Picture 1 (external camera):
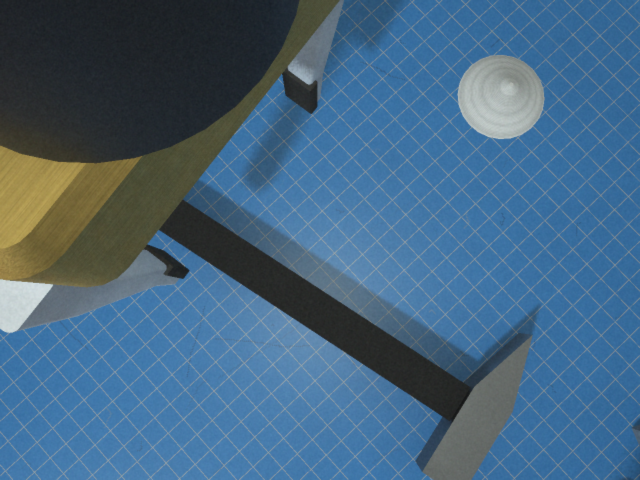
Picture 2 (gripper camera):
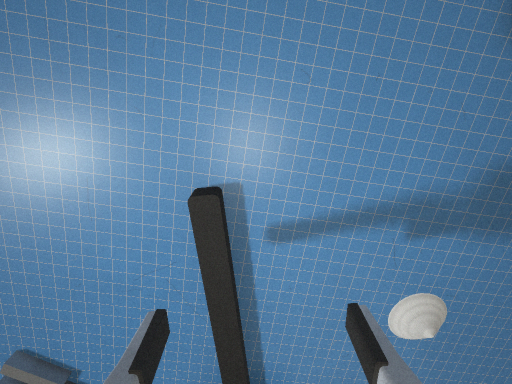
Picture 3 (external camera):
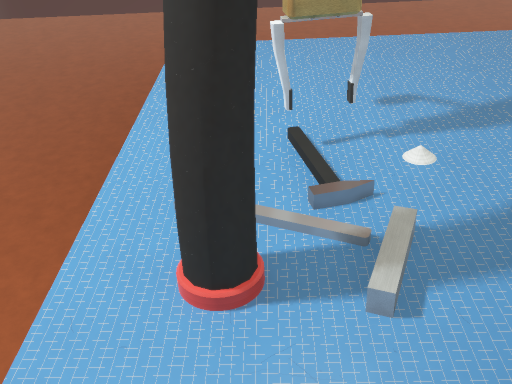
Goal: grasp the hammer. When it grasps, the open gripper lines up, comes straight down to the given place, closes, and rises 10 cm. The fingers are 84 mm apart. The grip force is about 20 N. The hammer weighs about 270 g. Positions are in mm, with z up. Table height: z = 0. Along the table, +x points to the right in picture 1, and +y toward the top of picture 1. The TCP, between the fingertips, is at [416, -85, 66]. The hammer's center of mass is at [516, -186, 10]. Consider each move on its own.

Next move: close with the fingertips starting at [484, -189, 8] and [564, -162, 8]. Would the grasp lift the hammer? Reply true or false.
true

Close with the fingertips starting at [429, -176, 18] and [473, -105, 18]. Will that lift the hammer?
No

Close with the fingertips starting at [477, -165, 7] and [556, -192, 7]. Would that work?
No.

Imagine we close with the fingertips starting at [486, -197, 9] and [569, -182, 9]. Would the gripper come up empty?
No

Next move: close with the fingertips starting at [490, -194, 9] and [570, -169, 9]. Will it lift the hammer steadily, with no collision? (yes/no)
yes

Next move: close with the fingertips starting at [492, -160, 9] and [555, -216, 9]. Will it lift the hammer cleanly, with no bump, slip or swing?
No.

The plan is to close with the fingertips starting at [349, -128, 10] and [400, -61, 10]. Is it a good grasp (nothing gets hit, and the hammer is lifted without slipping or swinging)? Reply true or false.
false

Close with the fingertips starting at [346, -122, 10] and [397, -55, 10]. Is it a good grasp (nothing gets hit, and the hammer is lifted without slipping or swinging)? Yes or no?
No

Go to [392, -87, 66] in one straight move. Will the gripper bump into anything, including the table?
No

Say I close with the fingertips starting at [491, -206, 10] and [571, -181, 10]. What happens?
It's held firmly, and lifts cleanly.

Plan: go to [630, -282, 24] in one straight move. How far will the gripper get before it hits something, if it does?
About 251 mm
